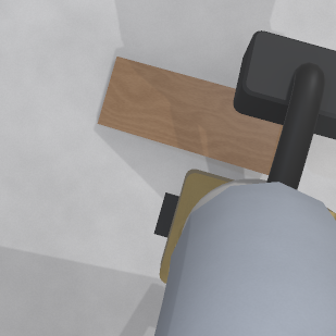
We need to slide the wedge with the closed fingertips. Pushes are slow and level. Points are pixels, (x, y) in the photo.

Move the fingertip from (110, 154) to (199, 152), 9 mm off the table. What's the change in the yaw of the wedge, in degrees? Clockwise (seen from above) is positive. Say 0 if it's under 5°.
0
